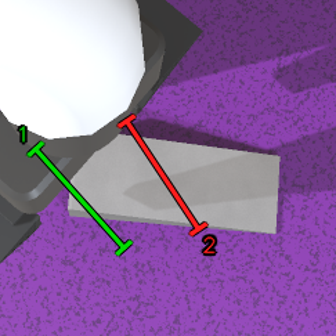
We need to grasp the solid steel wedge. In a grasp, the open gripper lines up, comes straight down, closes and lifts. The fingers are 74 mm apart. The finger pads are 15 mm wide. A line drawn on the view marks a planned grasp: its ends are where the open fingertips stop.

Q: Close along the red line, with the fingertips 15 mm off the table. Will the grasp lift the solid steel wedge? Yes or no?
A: No
